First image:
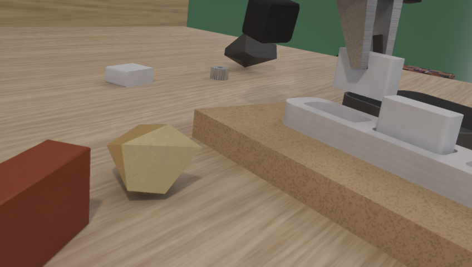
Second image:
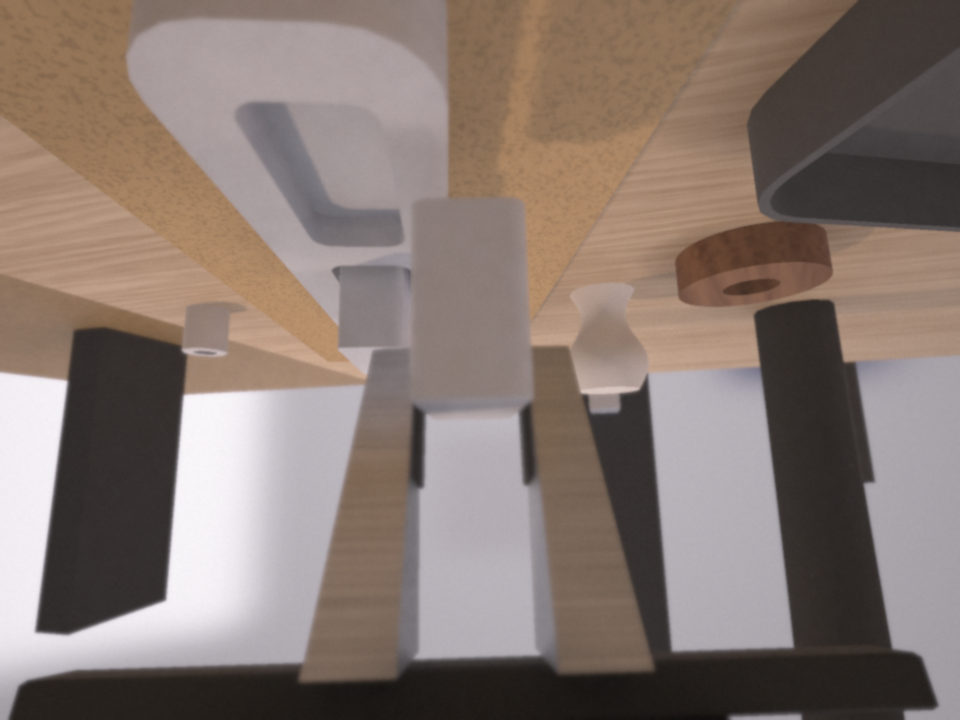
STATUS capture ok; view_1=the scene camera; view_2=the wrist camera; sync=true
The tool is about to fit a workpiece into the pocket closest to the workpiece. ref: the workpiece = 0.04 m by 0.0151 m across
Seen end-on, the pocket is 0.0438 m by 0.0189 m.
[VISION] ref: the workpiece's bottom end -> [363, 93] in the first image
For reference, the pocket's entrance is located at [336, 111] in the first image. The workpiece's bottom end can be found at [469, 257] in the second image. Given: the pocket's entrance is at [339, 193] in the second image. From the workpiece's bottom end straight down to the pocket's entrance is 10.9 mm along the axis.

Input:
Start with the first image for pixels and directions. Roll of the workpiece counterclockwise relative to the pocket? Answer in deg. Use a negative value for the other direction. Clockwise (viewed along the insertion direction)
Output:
3

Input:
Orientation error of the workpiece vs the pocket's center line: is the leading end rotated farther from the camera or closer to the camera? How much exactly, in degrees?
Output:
0°

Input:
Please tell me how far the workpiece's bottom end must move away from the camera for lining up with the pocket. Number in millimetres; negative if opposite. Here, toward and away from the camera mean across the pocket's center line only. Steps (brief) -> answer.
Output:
The first image: leading end at [363, 93], pocket at [336, 111]
The second image: leading end at [469, 257], pocket at [339, 193]
Let g be the gap along the axis, d the offset away from the first image's camera, and s the offset to the right in the first image
s ≈ 13.8 mm
In the first image it looks 14.4 mm out along the axis: 0.97 g + 0.23 d - 0.01 s = 14.4
In the second image it looks 21.2 mm across the axis (right is positive): 0.64 d + 0.77 s = 21.2
Solving: g = 11.1 mm, d = 16.5 mm
Answer: -16.5
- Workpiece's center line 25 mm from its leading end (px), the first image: [371, 54]
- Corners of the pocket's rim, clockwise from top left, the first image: [301, 102], [321, 101], [374, 120], [354, 122]
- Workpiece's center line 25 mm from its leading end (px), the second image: [472, 406]
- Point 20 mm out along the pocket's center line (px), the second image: [335, 308]
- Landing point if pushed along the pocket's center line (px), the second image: [467, 197]
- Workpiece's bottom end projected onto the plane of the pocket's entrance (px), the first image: [359, 109]
